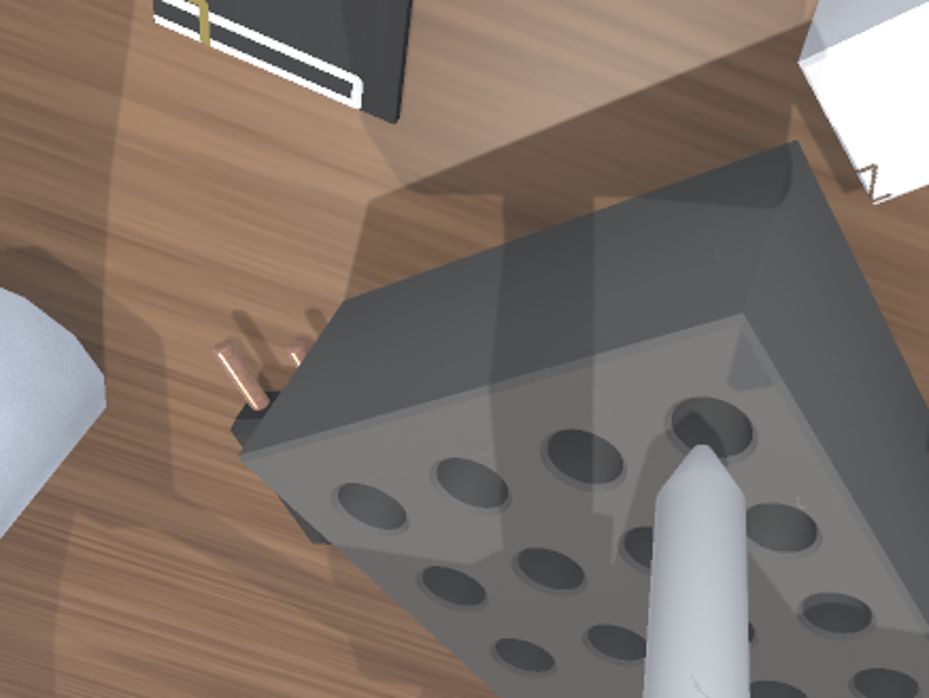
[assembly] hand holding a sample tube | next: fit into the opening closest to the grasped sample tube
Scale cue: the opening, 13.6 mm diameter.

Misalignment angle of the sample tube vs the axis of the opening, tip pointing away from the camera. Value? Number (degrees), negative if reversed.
9
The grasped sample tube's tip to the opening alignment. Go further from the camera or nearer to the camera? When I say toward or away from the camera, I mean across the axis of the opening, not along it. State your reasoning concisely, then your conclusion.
Tip at (702, 452), opening at (710, 432)
Gap along the axis ≈ 9.8 mm
Pushed straight in, it lands at (715, 408)
Its miss has a component of 24.8 px nearer to the camera
Scale that way ≈ 4.33 px/mm
Offset = 24.8 / 4.33 = 5.7 mm
Final answer: Further
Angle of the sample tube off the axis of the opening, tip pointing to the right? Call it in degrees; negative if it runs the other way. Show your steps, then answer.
Tip at (702, 452)
30 mm back along its center line: (698, 601)
If it were straight, that would be at (652, 611)
The difference has a component of 40.6 px to the right
At about 7.5 px/mm, that's 40.6 / 7.5 = 5.4 mm
Its back end leans asin(5.4 / 30) = 10° that way, so its tip points to the left
Final answer: -10
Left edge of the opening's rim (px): (670, 419)
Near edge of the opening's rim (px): (719, 404)
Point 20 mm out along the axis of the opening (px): (681, 525)
